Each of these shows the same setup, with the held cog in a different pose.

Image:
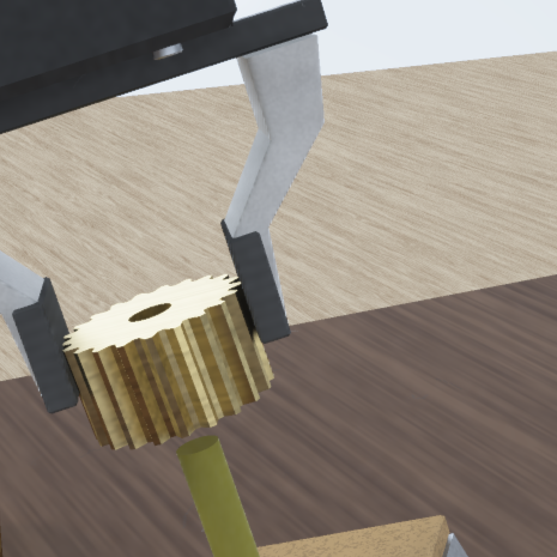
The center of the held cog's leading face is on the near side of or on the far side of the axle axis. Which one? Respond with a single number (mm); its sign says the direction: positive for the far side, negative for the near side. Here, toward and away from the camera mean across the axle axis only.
3.2
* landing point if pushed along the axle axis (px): [197, 439]

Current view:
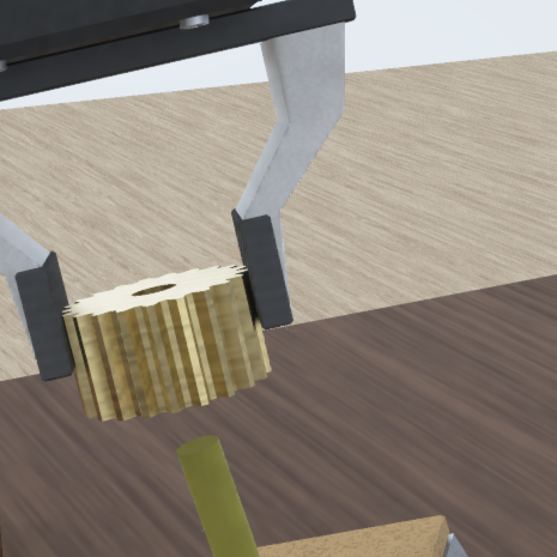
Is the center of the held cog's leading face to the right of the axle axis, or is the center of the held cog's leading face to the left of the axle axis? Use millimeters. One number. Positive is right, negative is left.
0.0
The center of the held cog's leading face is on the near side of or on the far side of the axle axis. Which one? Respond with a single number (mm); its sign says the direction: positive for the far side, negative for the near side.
-0.1
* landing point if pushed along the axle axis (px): [197, 445]

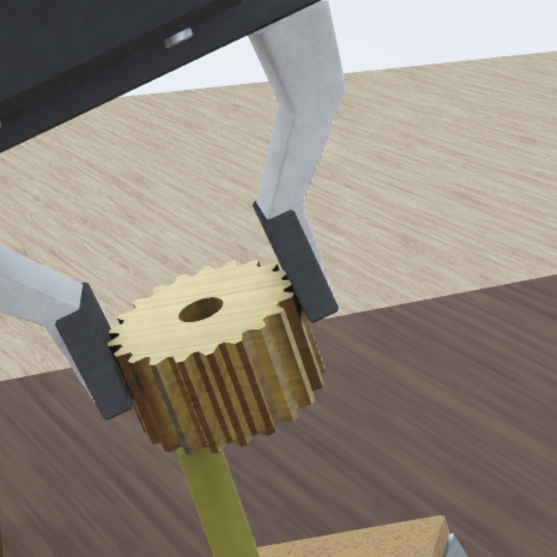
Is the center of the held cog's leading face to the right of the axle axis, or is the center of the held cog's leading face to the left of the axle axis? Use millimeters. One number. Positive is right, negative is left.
9.1
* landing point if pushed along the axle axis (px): [244, 430]

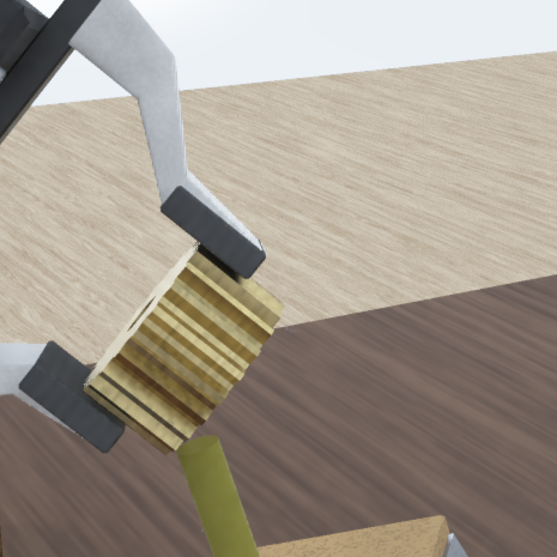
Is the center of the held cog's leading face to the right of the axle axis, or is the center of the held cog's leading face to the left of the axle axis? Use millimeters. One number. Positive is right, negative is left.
8.5
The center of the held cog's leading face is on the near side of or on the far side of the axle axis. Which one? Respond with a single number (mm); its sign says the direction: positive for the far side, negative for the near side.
-1.8
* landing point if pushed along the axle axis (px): [242, 432]

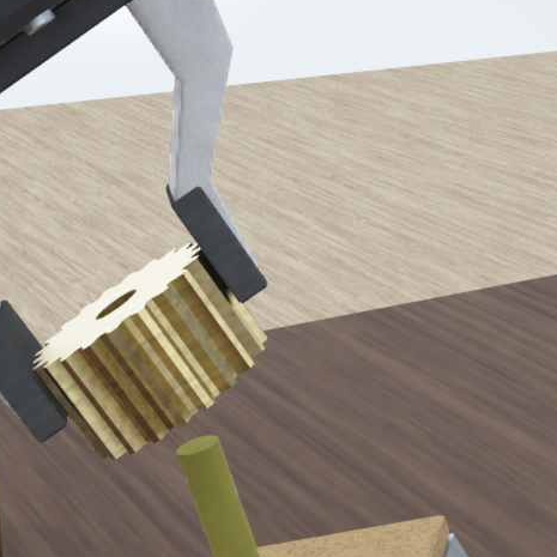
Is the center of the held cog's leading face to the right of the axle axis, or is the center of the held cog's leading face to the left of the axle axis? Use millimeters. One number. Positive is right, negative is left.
0.5
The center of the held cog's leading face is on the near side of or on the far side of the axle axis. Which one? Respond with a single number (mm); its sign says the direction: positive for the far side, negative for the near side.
-18.4
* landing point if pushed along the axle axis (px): [210, 475]

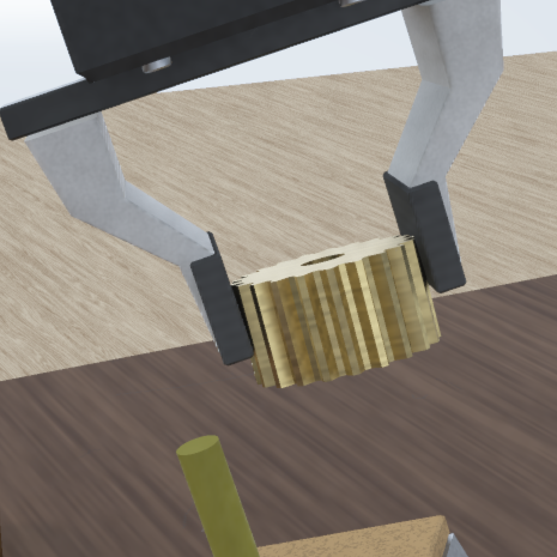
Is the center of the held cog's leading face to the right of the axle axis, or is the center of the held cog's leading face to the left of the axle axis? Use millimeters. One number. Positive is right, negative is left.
31.3
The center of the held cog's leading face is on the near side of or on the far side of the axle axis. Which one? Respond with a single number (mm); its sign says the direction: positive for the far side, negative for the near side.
1.3
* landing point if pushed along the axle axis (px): [357, 388]

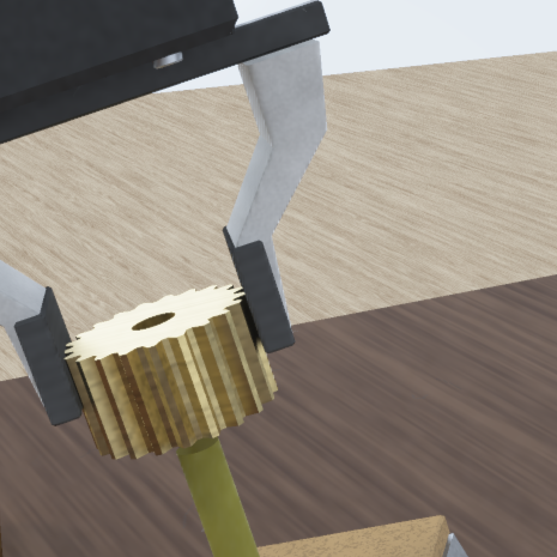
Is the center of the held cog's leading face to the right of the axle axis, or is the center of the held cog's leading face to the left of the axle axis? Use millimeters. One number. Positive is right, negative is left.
0.0
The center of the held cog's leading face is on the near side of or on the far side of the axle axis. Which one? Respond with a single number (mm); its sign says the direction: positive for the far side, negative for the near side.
0.0
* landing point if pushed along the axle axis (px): [197, 445]

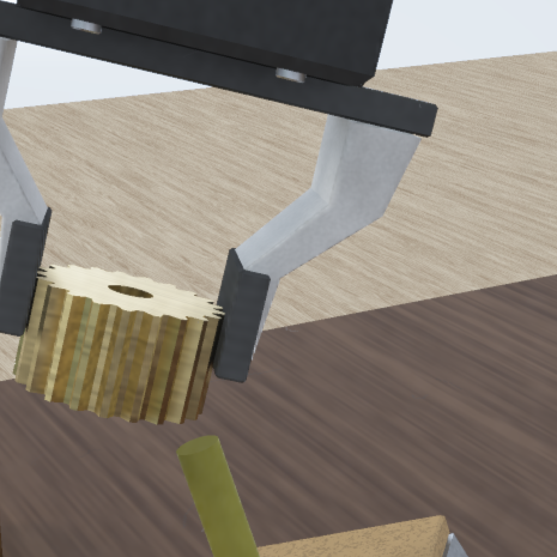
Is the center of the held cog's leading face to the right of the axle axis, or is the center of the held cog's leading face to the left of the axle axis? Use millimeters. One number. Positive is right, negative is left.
-11.9
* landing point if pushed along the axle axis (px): [135, 466]
